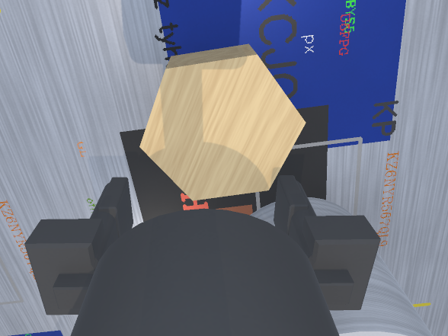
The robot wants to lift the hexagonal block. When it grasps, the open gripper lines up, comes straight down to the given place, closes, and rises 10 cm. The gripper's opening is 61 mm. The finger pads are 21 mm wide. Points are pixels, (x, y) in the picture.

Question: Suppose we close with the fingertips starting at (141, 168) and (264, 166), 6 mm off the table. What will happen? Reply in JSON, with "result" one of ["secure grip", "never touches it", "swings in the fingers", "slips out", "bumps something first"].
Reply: {"result": "bumps something first"}
